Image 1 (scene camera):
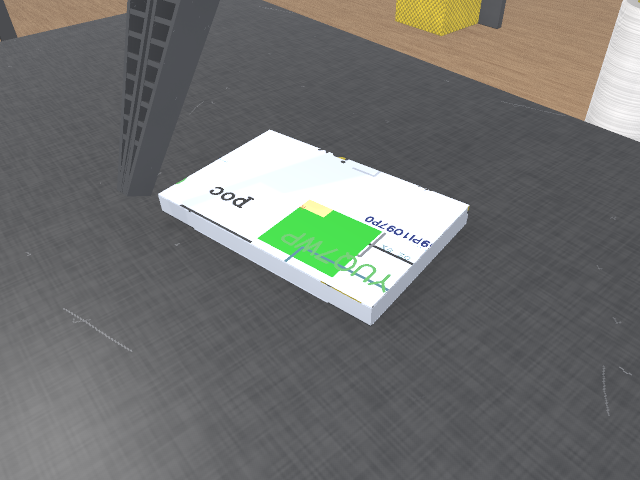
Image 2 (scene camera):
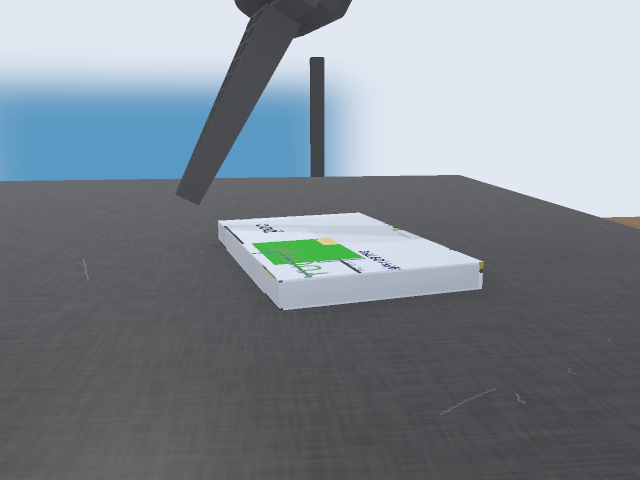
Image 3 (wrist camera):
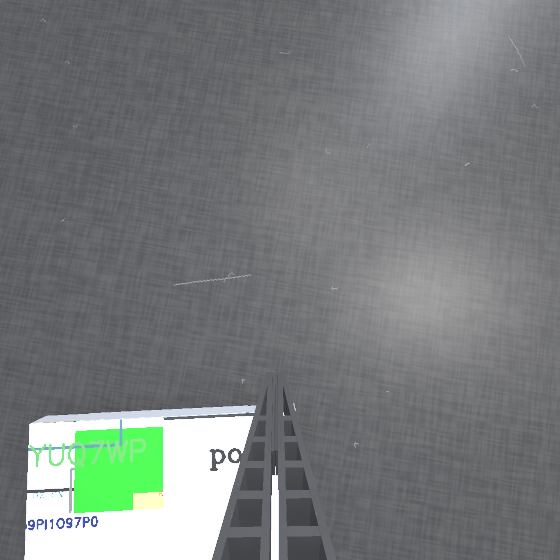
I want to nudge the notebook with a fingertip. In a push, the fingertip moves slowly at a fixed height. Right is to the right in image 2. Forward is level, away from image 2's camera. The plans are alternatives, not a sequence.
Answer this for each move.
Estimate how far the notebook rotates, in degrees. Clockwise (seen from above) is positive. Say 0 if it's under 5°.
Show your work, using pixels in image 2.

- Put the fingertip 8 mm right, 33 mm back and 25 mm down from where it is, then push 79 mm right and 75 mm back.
Center of mass: (329, 249)
Path: (190, 250) to (330, 287)
Looking along the push, its line passes 49 mm right of the center of mass.
Pushing on the right turns it counterclockwise.
Answer: -19

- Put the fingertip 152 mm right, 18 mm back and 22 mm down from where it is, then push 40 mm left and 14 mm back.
Center of mass: (329, 249)
Path: (437, 239) to (372, 244)
The line of the push goes through the center of mass.
That leaves almost no lever to turn it.
Answer: 0

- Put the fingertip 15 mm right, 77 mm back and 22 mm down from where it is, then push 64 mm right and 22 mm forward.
Center of mass: (329, 249)
Path: (186, 263) to (314, 253)
Looking along the push, its line passes 11 mm right of the center of mass.
Pushing on the right turns it counterclockwise.
Answer: -7

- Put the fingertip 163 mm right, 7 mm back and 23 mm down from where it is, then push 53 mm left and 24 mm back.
Center of mass: (329, 249)
Path: (452, 237) to (369, 245)
Looking along the push, its line passes 1 mm left of the center of mass.
That leaves almost no lever to turn it.
Answer: 0

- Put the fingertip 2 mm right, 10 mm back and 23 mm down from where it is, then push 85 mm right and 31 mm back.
Center of mass: (329, 249)
Path: (189, 238) to (329, 248)
The line of the push goes through the center of mass.
The fingertip meets that side 39° from head-on, so it slides along it, and the force ends up left of the center of mass.
That turns it clockwise.
Answer: 7
